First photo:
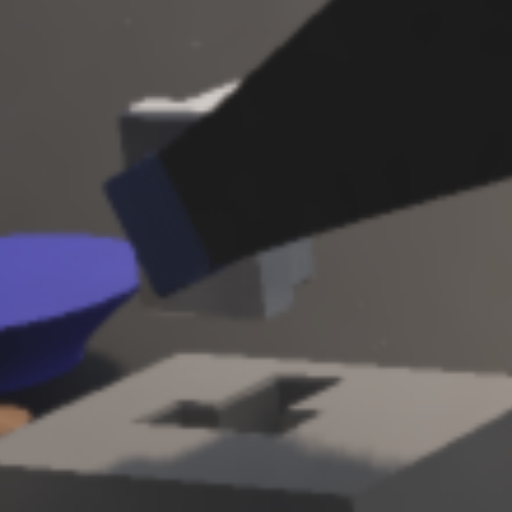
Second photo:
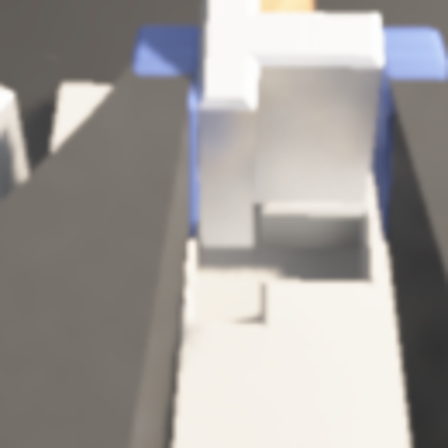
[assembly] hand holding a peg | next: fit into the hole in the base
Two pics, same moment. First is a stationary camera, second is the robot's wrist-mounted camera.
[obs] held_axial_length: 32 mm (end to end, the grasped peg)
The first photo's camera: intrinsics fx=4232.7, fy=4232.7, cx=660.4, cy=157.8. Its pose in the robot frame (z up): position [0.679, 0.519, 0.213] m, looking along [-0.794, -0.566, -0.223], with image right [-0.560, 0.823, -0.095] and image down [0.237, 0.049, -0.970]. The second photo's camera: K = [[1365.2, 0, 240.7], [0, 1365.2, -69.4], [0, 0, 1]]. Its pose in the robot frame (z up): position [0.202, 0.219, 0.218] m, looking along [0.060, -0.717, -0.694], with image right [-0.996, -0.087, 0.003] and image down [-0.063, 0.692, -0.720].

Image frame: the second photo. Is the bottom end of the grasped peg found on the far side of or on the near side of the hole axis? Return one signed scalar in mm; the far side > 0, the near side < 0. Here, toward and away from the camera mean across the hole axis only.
0
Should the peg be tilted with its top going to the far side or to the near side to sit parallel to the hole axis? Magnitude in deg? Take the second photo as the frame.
0°
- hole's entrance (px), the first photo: (258, 402)
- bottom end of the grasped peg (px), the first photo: (249, 299)
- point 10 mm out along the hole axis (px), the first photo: (251, 339)
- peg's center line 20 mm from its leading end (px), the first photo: (234, 173)
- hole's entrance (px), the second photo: (278, 243)
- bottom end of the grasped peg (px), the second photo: (284, 182)
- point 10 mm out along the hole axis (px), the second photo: (280, 205)
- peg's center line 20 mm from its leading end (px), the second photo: (288, 94)
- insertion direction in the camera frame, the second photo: [0.00, 0.72, 0.69]
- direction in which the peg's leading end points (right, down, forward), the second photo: [0.00, 0.72, 0.70]
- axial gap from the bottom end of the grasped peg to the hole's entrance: 16 mm
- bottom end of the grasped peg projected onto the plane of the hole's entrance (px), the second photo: (281, 244)
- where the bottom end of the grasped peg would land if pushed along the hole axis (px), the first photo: (261, 401)
